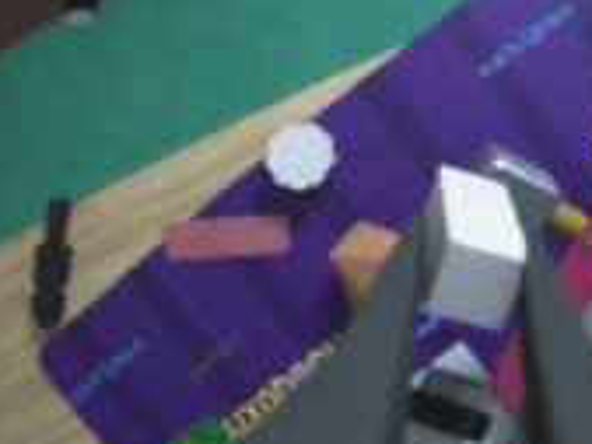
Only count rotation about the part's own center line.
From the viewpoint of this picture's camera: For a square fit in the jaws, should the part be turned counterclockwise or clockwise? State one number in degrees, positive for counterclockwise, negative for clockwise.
+19
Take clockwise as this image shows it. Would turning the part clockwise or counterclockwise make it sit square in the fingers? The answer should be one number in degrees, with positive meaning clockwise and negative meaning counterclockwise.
-19
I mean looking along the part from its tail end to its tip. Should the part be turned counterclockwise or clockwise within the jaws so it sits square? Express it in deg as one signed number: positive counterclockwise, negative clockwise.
+19
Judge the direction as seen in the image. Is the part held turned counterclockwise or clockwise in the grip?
clockwise
